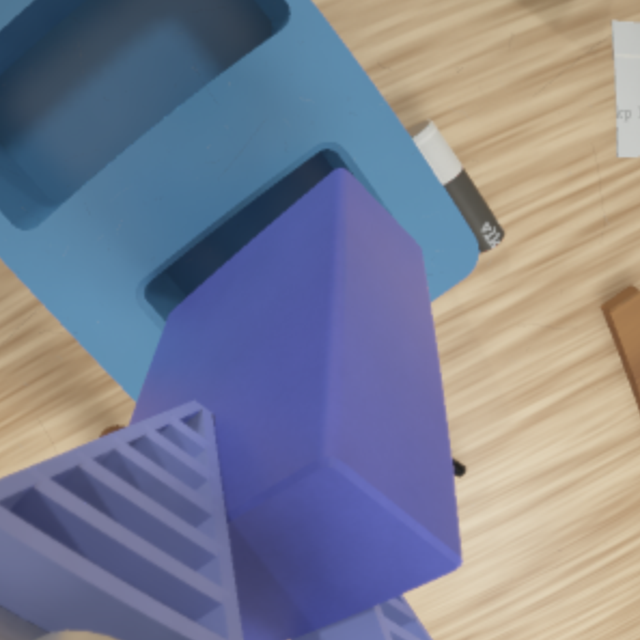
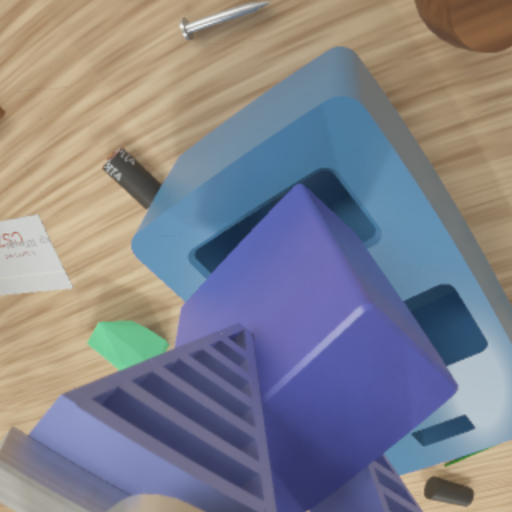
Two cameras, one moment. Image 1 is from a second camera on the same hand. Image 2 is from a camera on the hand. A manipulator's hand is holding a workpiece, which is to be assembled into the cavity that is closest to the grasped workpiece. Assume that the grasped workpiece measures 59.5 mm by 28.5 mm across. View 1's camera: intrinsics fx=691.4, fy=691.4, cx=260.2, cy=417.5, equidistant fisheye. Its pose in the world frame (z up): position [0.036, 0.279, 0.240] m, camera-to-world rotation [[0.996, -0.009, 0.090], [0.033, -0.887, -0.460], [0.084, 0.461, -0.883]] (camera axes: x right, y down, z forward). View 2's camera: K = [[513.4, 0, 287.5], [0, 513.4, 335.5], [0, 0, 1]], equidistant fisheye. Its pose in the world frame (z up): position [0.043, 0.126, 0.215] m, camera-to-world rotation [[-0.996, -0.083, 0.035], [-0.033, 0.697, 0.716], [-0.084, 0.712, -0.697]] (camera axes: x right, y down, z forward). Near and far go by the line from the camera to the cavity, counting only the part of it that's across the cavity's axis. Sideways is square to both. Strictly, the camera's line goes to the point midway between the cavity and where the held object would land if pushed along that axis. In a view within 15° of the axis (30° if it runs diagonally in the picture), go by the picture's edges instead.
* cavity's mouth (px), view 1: (269, 265)
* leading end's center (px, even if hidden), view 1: (289, 282)
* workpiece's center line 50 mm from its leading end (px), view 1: (267, 429)
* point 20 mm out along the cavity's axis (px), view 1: (278, 287)
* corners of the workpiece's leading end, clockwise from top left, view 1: (170, 315), (341, 167), (420, 250), (247, 377)
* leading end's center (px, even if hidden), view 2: (267, 273)
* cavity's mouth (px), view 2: (281, 246)
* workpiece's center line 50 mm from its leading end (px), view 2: (282, 352)
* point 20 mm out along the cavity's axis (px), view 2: (275, 281)
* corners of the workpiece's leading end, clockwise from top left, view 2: (299, 184), (356, 238), (240, 352), (181, 309)
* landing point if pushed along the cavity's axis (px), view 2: (272, 245)
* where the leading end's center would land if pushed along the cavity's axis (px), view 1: (281, 265)
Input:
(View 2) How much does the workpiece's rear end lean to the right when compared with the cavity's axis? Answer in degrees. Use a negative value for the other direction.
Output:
+8.4
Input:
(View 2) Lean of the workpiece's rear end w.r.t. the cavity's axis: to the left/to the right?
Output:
right
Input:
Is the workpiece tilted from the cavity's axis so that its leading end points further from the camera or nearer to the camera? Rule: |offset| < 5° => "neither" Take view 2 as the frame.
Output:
further
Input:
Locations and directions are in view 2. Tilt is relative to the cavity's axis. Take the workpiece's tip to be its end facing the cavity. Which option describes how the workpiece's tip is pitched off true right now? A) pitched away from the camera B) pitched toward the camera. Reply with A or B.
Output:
A
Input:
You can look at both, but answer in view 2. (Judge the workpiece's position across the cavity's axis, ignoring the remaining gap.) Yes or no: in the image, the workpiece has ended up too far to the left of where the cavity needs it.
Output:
Yes
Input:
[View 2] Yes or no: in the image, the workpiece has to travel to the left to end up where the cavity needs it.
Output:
No
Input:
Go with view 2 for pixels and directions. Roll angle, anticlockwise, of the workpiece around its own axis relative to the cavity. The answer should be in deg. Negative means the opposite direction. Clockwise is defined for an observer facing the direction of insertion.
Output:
+8.6
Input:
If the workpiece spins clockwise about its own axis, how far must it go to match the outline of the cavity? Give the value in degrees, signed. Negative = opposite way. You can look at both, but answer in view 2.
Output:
+8.6
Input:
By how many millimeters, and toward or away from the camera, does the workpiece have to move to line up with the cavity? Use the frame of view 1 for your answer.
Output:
1 mm toward the camera.
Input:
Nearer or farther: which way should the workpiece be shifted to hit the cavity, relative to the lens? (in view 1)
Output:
Nearer
